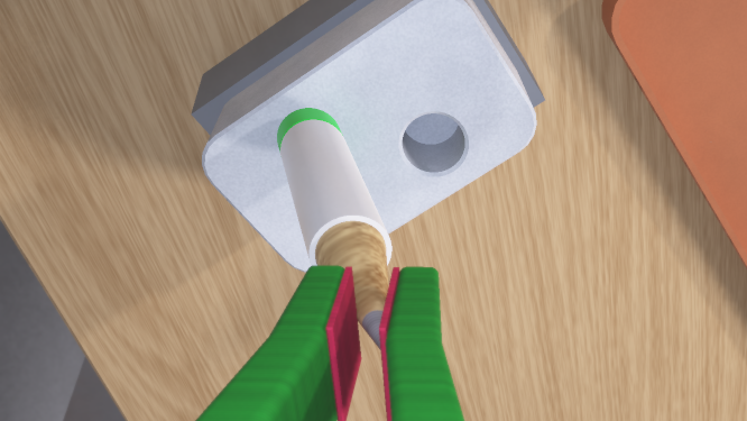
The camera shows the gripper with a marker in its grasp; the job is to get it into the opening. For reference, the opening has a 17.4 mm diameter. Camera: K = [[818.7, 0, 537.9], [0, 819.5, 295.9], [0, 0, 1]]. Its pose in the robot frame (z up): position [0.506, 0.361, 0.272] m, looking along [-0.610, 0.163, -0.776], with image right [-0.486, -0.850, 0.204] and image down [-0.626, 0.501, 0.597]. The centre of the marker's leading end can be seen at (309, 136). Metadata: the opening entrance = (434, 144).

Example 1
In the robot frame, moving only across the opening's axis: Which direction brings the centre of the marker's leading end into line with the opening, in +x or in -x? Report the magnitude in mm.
-x, 21.5 mm

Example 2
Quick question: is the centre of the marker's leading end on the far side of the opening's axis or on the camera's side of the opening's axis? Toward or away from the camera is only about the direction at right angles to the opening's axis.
camera's side

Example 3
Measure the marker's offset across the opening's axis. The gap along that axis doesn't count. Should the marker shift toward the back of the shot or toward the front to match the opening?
Toward the back

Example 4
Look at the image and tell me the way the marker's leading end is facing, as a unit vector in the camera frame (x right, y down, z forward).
[-0.35, -0.51, 0.79]

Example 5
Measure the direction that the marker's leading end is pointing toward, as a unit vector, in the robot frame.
[0.00, 0.17, -0.99]

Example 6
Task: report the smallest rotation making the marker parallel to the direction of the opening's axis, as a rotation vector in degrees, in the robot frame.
[-10, 6, 1]

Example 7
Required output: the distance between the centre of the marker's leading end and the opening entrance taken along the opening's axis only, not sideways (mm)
3.2 mm

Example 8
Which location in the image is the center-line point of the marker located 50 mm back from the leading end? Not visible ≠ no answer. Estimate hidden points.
(338, 218)

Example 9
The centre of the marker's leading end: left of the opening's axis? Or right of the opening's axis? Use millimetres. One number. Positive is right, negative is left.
-33.3

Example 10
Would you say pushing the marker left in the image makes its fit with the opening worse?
Yes

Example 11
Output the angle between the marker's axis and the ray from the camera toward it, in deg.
21°

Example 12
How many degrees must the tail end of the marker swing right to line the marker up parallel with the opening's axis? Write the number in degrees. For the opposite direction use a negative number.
-11

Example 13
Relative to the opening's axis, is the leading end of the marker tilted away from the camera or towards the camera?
away

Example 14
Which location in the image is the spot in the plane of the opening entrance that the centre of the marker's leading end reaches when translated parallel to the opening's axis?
(309, 132)

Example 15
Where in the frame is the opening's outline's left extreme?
(402, 142)

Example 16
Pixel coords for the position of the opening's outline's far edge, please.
(432, 173)

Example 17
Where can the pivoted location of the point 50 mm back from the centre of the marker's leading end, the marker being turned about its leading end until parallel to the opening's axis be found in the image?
(291, 224)
